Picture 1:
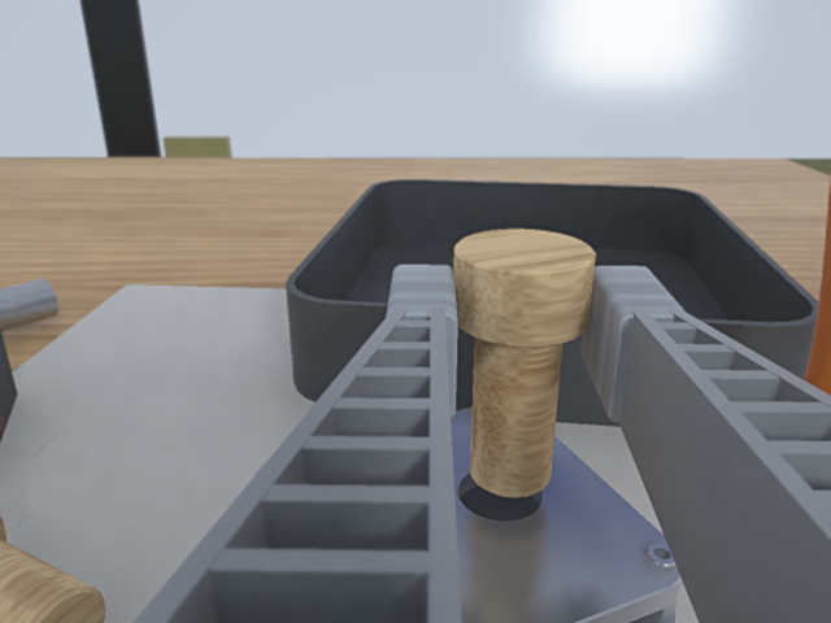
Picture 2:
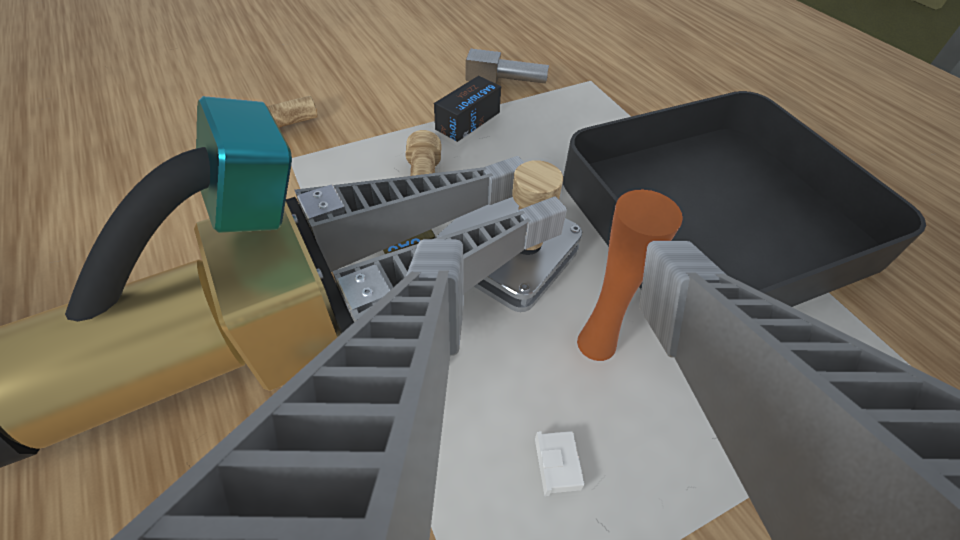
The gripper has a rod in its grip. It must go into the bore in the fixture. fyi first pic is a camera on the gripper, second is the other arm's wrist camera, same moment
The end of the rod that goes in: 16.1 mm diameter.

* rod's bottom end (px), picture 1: (509, 474)
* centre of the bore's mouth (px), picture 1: (500, 492)
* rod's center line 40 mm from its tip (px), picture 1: (521, 290)
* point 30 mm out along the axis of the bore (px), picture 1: (507, 361)
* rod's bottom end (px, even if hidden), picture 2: (529, 240)
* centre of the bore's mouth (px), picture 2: (526, 243)
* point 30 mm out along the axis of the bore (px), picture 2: (532, 205)
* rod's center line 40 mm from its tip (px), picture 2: (537, 187)
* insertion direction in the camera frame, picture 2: [-0.02, 0.63, 0.78]
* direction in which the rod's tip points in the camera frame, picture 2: [-0.02, 0.63, 0.78]
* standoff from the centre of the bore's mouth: 4.5 mm
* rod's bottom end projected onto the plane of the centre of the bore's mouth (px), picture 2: (528, 245)
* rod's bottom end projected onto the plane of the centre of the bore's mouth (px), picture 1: (508, 492)

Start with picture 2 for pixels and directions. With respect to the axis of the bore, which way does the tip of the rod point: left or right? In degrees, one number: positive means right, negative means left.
0

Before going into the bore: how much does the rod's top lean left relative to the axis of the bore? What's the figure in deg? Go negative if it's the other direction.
0

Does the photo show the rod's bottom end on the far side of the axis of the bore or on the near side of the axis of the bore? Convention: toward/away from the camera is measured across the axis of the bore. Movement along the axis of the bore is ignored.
near side

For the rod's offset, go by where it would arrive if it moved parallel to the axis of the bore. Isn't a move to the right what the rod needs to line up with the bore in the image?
No

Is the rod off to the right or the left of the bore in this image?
The right
